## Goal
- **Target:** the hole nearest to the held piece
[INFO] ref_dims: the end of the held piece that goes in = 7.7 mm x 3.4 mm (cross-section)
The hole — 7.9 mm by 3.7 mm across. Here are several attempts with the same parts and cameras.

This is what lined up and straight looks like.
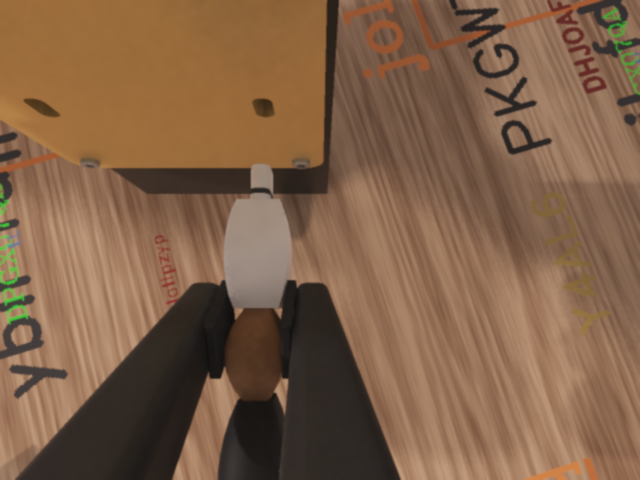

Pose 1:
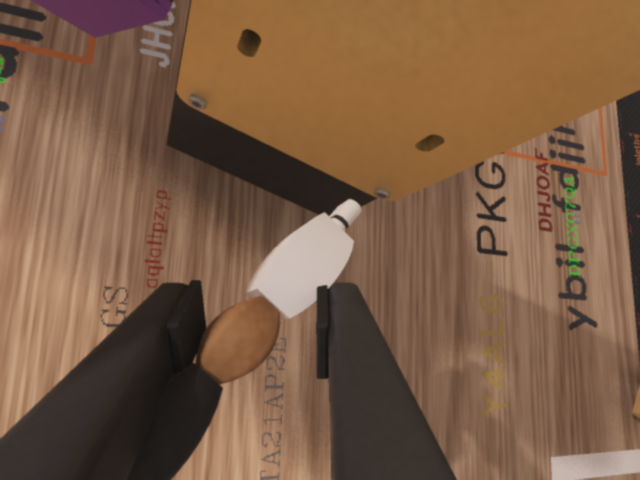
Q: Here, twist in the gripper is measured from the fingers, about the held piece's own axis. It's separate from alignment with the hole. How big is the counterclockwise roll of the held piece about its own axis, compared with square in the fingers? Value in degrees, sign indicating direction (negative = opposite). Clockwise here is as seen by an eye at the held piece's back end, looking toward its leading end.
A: -26
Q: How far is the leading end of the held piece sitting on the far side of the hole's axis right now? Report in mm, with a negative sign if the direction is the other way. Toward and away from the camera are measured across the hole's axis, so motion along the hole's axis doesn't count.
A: -3.2
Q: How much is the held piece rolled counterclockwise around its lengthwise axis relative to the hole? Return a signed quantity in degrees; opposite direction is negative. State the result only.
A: 2

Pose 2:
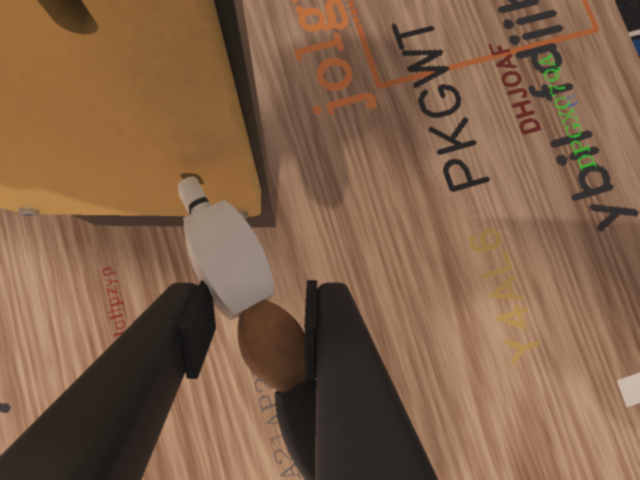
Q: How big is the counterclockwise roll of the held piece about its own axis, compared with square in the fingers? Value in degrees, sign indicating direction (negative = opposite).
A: -17
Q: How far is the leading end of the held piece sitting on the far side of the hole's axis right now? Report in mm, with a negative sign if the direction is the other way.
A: -6.6
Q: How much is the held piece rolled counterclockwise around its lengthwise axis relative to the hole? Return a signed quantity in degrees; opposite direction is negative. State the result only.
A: -13
